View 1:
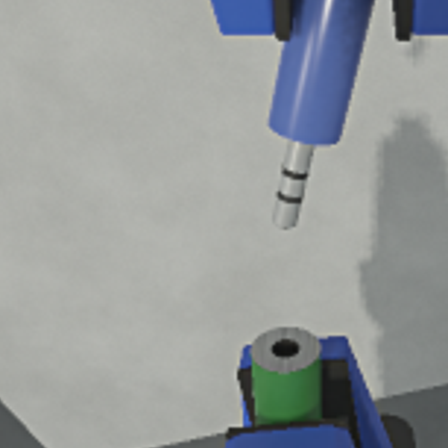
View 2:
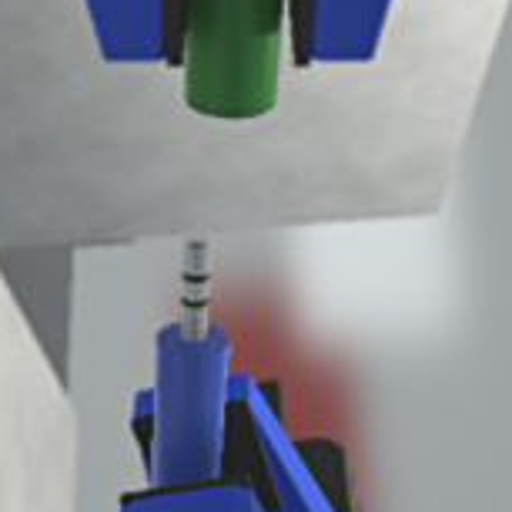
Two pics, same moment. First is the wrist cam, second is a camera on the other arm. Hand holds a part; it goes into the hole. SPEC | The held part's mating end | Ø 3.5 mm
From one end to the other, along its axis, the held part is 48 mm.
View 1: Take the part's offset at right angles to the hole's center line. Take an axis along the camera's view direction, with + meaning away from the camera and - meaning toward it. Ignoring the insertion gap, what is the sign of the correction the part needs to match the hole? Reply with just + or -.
-
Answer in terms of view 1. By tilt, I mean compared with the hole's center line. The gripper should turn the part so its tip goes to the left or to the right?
So the tip goes to the right.
